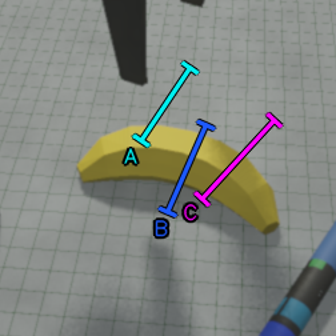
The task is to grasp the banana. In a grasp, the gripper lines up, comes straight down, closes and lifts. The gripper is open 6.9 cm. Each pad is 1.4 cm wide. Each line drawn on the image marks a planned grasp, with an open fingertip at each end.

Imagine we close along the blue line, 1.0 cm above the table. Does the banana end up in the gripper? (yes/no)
yes
